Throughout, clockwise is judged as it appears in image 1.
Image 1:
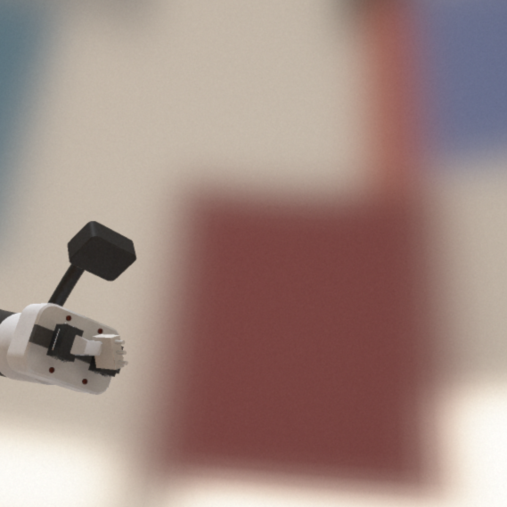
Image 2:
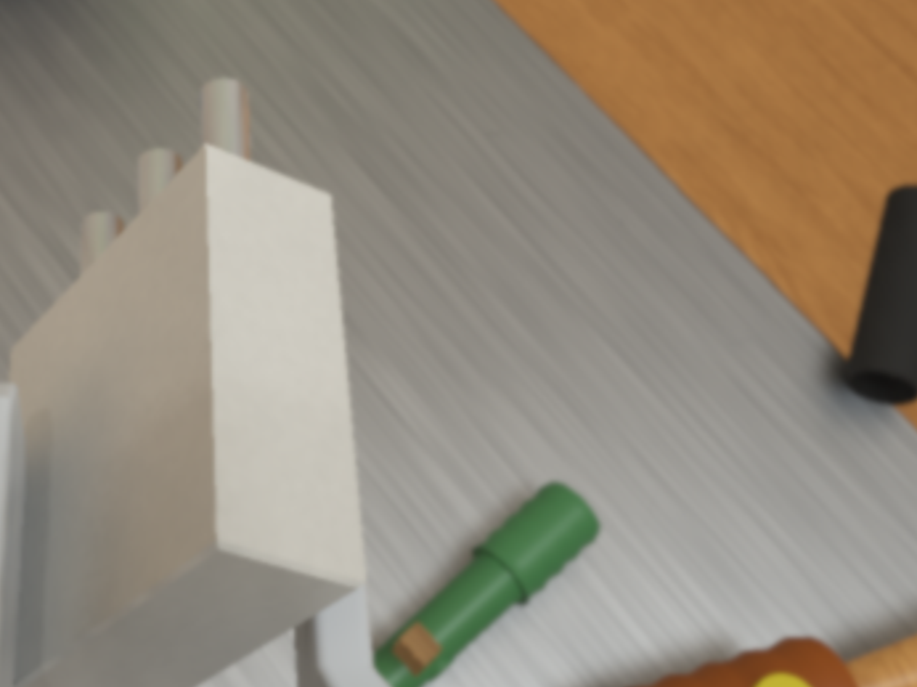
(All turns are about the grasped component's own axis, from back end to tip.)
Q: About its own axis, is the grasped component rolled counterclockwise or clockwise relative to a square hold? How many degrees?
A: counterclockwise, 31 deg

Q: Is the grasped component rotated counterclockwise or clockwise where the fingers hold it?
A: counterclockwise
